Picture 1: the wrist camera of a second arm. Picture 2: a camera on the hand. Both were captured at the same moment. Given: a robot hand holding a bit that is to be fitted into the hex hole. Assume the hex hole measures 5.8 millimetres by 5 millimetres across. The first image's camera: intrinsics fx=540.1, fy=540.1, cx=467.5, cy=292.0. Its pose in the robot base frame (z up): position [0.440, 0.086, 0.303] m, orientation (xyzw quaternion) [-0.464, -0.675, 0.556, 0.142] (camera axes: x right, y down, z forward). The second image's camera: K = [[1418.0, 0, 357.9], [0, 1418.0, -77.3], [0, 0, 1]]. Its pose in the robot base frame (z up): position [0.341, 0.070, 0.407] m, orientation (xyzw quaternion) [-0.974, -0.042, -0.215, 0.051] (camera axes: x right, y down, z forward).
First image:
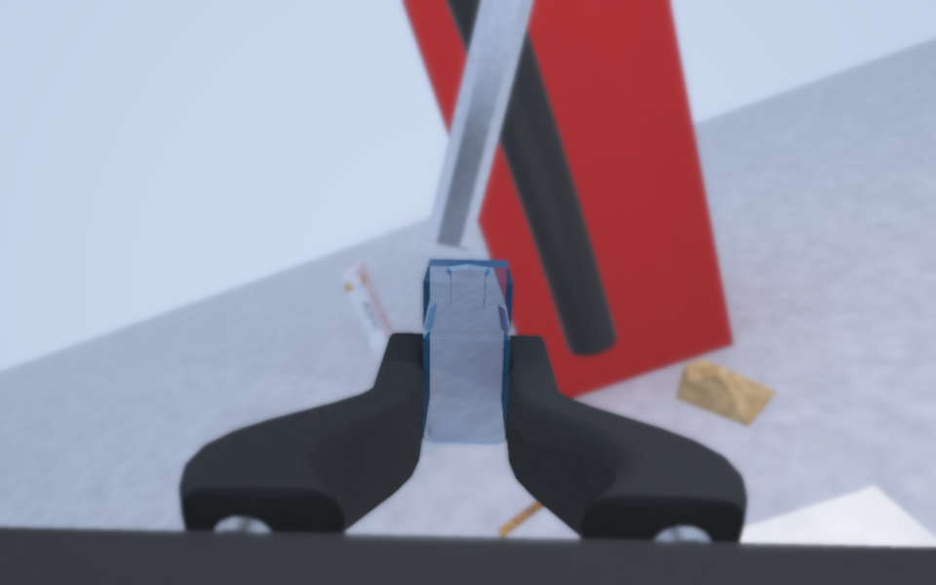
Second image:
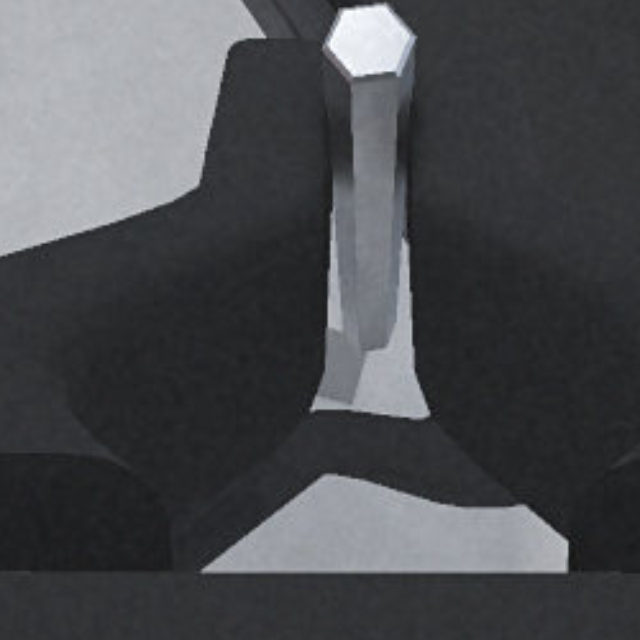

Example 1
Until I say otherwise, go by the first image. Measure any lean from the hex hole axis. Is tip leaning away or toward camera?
toward
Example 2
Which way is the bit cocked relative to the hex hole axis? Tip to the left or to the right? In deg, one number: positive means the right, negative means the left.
-13.0
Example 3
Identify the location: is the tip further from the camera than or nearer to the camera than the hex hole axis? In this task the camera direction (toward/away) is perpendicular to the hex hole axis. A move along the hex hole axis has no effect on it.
Nearer
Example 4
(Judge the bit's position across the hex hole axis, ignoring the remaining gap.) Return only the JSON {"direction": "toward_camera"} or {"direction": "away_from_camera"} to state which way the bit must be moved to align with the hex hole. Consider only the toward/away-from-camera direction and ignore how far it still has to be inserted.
{"direction": "away_from_camera"}
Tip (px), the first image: (447, 244)
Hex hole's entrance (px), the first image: (468, 270)
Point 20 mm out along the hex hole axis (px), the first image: (471, 125)
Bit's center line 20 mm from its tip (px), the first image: (495, 46)
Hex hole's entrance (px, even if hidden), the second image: (164, 440)
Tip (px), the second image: (369, 327)
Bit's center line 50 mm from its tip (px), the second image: (369, 134)
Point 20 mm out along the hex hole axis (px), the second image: (180, 438)
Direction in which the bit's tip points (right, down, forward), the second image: [0.01, 0.48, 0.88]
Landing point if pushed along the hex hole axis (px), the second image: (353, 334)
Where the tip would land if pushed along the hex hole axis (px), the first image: (446, 315)
